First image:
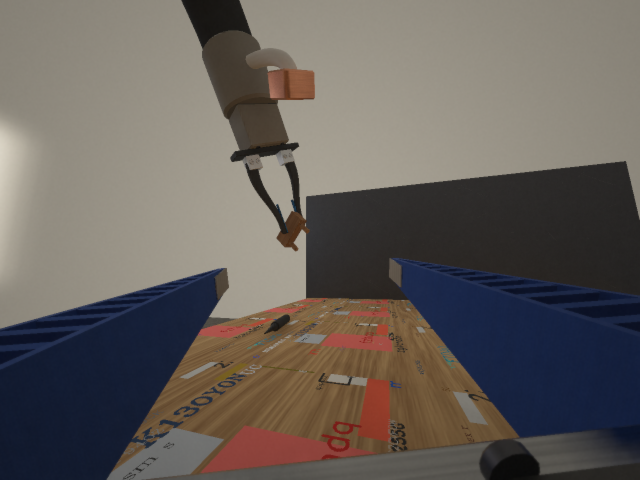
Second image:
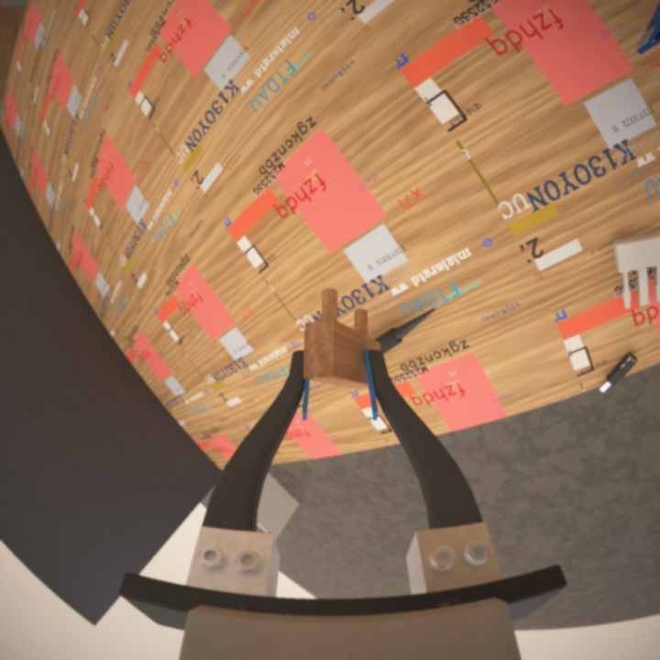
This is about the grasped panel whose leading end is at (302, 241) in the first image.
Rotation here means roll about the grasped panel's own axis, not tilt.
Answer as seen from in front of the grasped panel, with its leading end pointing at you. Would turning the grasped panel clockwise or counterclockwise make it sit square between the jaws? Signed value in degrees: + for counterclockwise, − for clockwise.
30
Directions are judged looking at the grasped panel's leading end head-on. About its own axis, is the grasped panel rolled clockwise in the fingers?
Yes
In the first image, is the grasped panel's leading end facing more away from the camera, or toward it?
Toward
